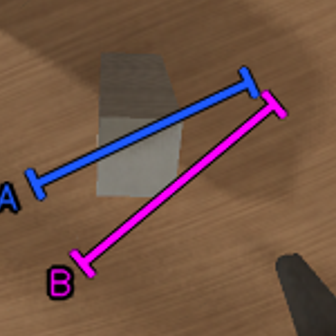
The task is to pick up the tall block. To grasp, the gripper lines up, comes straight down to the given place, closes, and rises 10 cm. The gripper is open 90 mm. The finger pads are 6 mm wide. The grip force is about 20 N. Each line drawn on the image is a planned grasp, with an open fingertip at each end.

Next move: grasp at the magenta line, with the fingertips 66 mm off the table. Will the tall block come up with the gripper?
No.
